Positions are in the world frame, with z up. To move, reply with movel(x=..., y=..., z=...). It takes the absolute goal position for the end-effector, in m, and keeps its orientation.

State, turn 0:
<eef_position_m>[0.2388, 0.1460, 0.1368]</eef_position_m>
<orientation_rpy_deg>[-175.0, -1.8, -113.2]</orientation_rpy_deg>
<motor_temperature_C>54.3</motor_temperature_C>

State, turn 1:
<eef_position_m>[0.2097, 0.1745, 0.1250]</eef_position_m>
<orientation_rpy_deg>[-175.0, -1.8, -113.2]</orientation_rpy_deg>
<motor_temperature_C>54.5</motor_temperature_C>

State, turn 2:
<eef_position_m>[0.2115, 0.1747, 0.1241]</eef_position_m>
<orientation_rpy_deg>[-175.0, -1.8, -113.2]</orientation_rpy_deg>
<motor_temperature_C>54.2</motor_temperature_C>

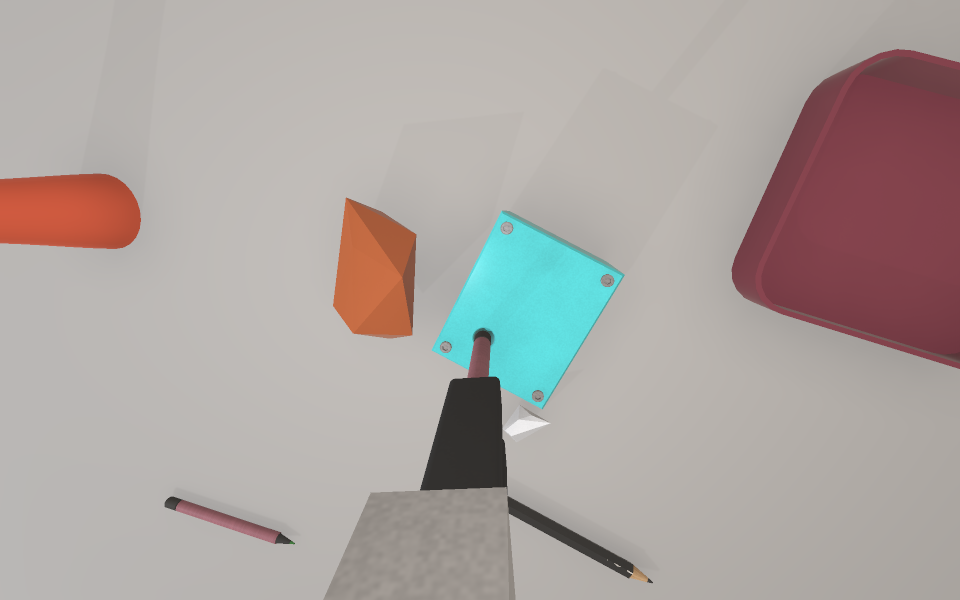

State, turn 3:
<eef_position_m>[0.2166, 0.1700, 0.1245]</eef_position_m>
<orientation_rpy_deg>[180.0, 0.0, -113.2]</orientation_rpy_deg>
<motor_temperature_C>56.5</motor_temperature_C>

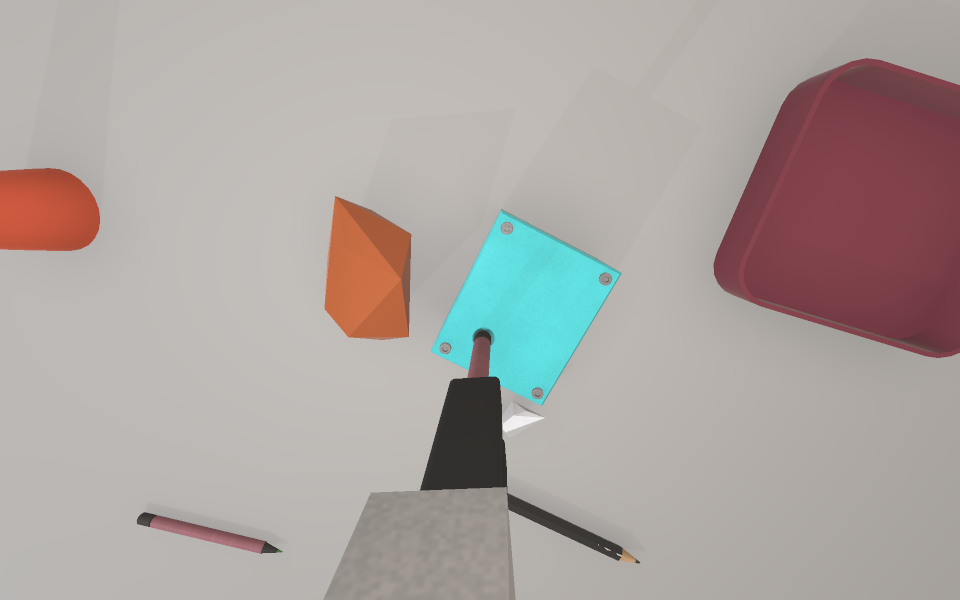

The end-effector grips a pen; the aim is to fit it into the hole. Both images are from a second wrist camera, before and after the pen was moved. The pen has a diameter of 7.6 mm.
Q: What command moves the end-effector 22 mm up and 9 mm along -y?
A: movel(x=0.2166, y=0.1610, z=0.1465)
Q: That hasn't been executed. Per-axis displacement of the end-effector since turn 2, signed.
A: [0.0051, -0.0047, 0.0004]
